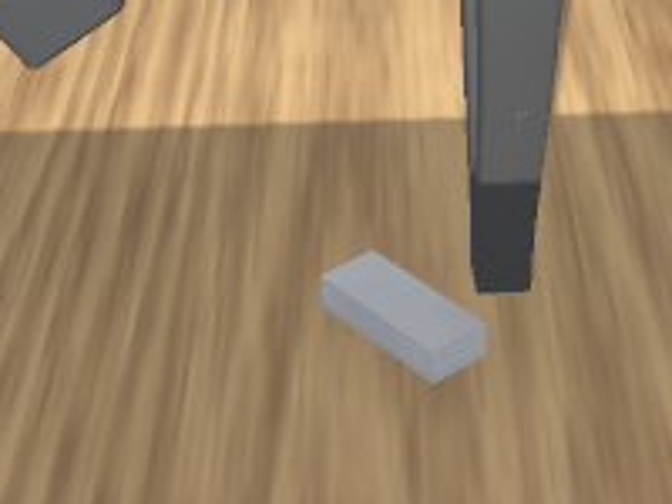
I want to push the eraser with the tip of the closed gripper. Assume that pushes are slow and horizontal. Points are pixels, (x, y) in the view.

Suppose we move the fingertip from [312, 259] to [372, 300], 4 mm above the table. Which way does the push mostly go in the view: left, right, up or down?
right

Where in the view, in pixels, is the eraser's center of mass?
[401, 314]

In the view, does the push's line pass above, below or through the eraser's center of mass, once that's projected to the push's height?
Through it

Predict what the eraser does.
It slides along with almost no turn.
